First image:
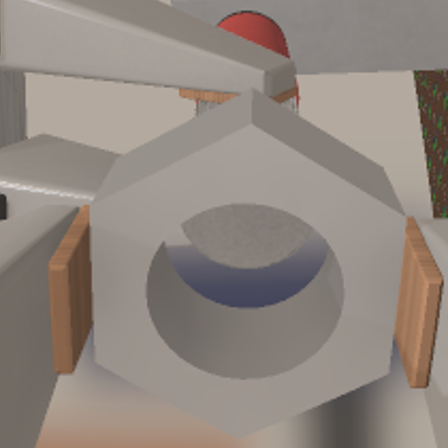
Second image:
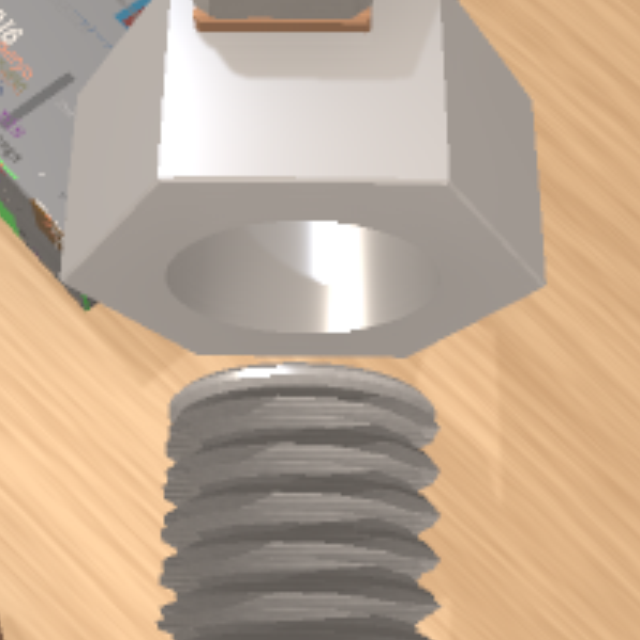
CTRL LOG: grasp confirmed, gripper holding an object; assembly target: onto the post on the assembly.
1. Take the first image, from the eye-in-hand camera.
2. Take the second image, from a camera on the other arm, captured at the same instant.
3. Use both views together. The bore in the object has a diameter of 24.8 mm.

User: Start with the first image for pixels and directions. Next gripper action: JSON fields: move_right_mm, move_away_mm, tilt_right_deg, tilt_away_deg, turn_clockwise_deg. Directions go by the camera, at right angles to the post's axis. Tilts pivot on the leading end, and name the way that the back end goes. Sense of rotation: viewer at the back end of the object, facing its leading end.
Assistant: {"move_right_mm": 0.0, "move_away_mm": 0.2, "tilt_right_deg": 1, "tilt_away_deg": 1, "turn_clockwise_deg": 0}
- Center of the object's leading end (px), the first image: (247, 234)
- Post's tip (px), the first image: (247, 206)
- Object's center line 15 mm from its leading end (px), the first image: (245, 277)
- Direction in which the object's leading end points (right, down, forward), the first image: [0.04, -0.21, 0.98]
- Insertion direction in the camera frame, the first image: [0.03, -0.22, 0.98]
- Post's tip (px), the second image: (302, 407)
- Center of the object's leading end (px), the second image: (302, 282)
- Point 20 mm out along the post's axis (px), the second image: (306, 205)
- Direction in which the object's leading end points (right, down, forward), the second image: [-0.01, 0.97, -0.24]
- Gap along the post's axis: 12 mm
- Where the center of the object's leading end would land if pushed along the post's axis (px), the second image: (300, 407)
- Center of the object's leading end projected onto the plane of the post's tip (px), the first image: (247, 205)
